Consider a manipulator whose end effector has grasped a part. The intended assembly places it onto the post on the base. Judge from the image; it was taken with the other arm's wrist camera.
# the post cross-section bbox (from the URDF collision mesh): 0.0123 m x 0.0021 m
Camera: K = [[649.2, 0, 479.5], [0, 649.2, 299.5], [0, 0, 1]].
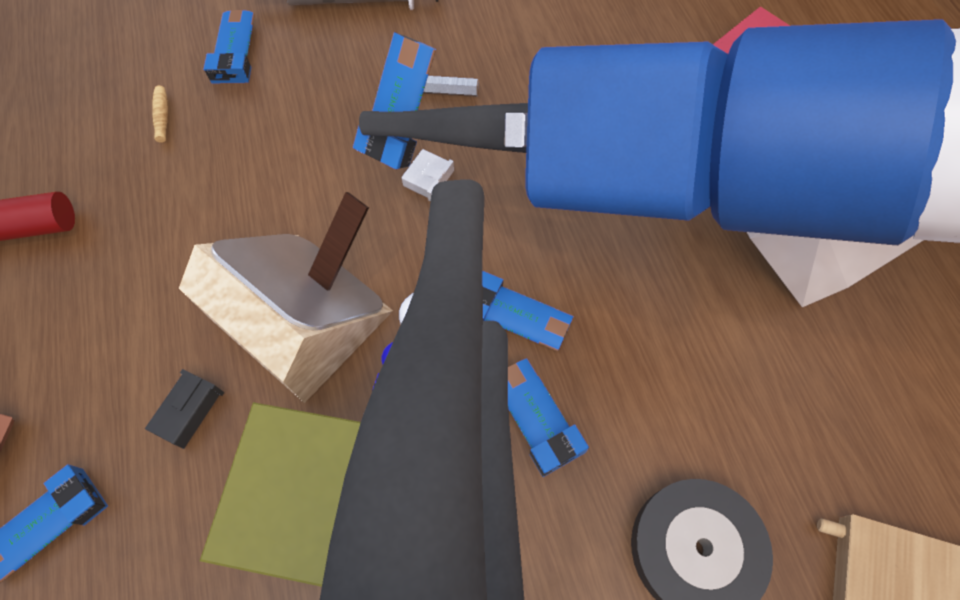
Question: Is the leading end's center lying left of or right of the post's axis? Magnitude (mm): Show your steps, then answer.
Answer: Leading end at (381, 157), post at (357, 199)
Gap along the axis ≈ 21.0 mm
Pushed straight on, it lands at (360, 202)
Its miss has a component of 3.8 px right
Scale that way ≈ 2.46 px/mm
Offset = 3.8 / 2.46 = 1.5 mm
Answer: 1.5 mm right
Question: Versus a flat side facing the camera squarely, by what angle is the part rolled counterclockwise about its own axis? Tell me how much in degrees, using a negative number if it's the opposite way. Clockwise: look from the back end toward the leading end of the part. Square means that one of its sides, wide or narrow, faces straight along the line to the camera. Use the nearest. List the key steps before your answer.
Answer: Across its leading end, its midline runs from (359, 146) to (403, 168)
Square to the camera, that would run from (355, 149) to (406, 165)
So it's rolled about 28° clockwise
Answer: -28
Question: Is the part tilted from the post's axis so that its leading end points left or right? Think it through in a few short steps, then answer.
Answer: Leading end at (381, 157)
30 mm back along its center line: (402, 84)
If it were straight, that would be at (413, 89)
The difference has a component of 11.9 px left
At about 2.66 px/mm, that's 11.9 / 2.66 = 4.5 mm
Its back end leans asin(4.5 / 30) = 9° that way, so its leading end points right
Answer: right
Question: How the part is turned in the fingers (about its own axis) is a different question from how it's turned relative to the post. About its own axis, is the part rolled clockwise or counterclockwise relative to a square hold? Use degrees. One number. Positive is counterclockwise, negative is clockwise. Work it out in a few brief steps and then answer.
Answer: Across its leading end, its midline runs from (359, 146) to (403, 168)
Square in the fingers, that would run from (361, 146) to (401, 168)
So it's rolled about 5° counterclockwise
Answer: +5
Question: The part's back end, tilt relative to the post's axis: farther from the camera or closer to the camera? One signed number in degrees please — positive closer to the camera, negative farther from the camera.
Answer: +1
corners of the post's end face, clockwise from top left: (345, 192), (348, 192), (369, 207), (366, 207)
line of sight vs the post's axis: 71°
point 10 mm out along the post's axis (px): (367, 179)
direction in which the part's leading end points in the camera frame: [-0.33, 0.85, 0.42]
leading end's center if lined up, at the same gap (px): (377, 155)
